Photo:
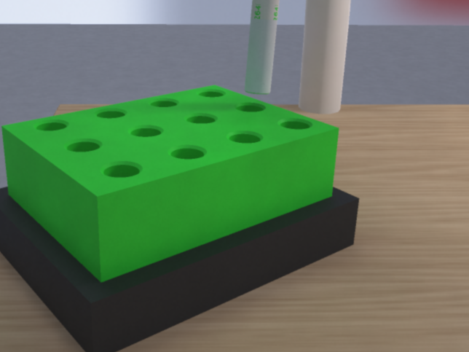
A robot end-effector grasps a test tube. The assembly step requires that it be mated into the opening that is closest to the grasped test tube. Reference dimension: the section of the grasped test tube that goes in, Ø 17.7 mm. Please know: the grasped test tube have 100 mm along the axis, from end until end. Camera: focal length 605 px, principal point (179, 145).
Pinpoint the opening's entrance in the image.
(249, 107)

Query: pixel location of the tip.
(257, 92)

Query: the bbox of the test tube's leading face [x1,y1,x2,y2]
[245, 90, 268, 94]

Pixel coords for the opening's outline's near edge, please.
(249, 111)

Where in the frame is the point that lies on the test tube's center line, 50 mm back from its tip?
(264, 18)

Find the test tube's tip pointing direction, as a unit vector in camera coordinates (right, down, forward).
[-0.06, 0.97, 0.23]

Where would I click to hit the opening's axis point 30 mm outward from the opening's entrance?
(252, 64)

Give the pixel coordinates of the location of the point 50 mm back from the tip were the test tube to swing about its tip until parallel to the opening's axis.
(261, 18)

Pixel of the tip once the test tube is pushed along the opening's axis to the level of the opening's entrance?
(256, 106)

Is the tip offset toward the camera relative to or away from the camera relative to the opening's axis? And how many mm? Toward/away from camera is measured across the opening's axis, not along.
Hard to tell from this view: somewhere between 4.0 mm toward and 6.0 mm away. I'd look again from closer, or from another side.

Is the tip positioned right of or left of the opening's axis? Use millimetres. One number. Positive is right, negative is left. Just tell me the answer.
4.5

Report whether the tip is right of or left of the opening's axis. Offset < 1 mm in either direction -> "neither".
Right

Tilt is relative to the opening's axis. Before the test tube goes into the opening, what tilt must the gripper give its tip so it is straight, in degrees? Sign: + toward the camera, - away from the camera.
-8°

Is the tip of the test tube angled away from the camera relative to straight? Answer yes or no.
no

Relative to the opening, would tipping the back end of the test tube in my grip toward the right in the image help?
No
